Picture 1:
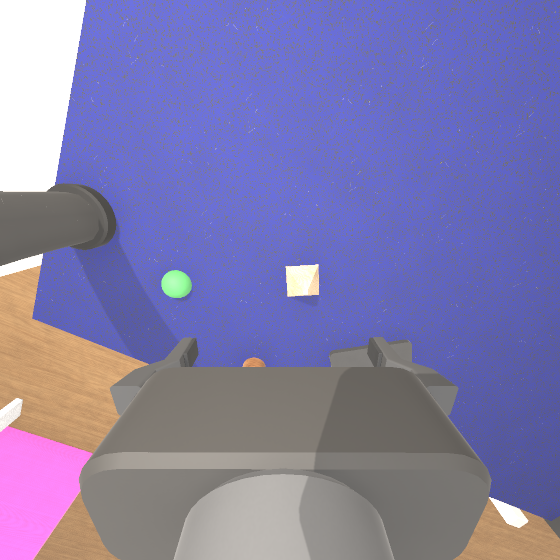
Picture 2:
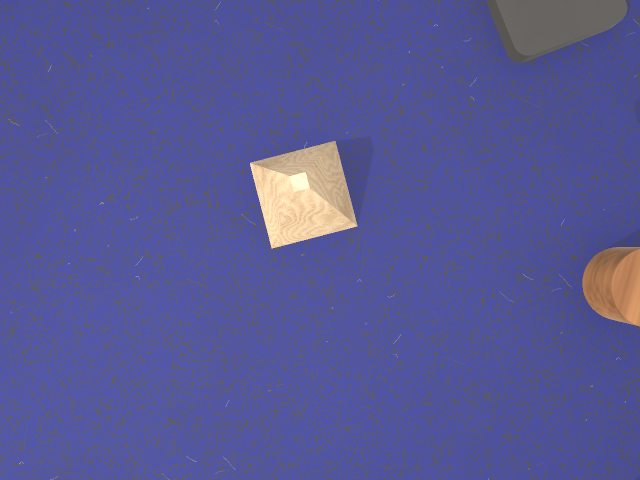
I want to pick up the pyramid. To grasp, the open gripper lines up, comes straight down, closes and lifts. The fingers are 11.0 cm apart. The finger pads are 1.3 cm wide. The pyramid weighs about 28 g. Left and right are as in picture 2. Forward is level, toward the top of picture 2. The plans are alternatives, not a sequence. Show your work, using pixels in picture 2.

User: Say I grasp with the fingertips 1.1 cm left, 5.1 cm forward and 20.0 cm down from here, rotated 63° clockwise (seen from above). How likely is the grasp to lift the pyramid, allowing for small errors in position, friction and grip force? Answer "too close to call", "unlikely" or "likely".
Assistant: Open fingertips: (143, 232) and (306, 102)
Their height above the table: 2.2 cm
Way in: clear.
Between the pads: nothing. They close 0.8 cm to the side of it.
Answer: unlikely

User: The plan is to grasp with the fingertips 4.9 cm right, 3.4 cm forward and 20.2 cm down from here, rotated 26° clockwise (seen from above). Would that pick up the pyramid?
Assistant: Open fingertips: (312, 300) and (365, 101)
Their height above the table: 1.9 cm
Way in: clear.
The fingers overlap it by 1.1 cm from their tips.
They meet a corner or a slope.
That's too steep for friction to hold.
Answer: No.
